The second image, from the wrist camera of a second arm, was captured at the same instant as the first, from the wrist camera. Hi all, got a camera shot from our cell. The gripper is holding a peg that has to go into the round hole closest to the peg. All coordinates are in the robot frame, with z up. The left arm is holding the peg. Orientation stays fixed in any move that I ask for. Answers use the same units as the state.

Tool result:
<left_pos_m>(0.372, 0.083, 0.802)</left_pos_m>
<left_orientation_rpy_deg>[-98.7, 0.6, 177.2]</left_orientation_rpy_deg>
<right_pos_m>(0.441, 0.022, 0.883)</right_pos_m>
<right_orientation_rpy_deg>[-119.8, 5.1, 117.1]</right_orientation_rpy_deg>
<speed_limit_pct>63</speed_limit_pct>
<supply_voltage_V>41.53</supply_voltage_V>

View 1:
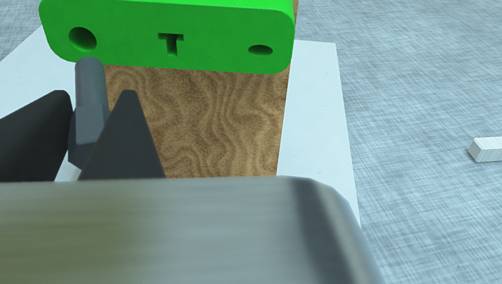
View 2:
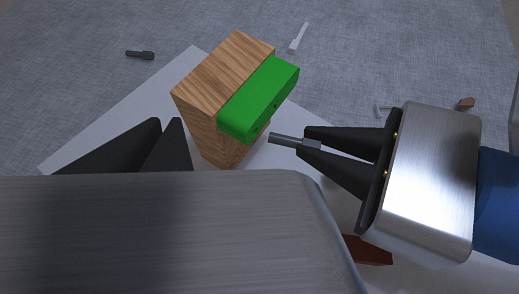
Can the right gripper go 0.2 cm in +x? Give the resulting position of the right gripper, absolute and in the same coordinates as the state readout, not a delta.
(0.443, 0.022, 0.883)
